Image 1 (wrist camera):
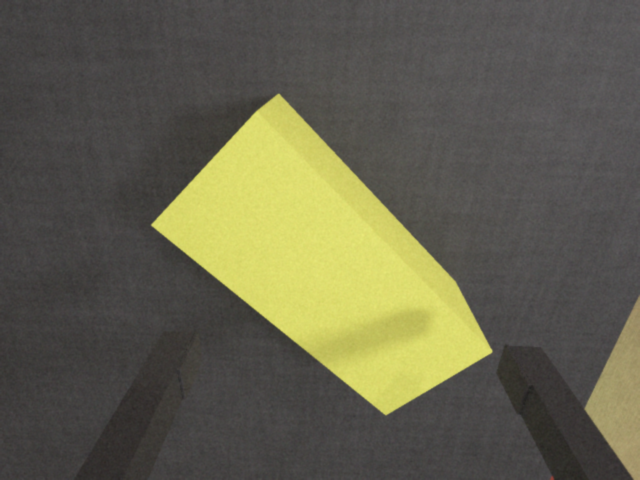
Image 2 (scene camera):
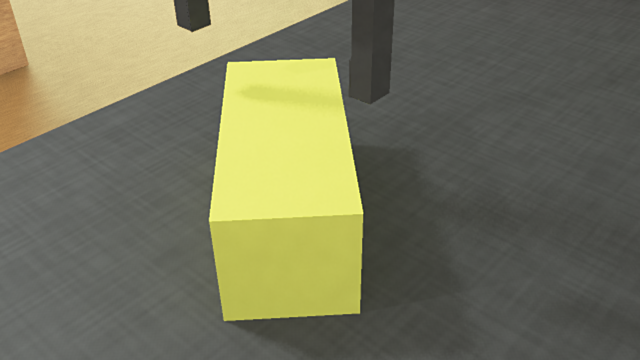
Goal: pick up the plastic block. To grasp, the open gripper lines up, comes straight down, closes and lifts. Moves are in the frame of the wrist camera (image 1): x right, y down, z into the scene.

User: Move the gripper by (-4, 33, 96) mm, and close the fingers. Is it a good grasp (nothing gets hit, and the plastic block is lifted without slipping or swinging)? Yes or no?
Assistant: No

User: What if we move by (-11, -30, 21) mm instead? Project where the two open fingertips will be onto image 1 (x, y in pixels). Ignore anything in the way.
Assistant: (190, 258) and (449, 268)

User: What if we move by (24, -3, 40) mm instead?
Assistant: (279, 315) and (511, 325)
